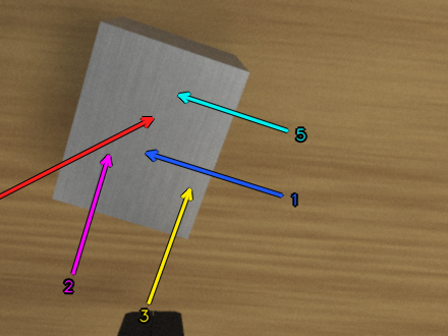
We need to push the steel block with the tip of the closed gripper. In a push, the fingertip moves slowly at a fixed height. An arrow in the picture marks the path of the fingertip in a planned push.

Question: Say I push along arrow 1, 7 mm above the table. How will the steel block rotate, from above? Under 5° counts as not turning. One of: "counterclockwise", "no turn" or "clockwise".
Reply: clockwise
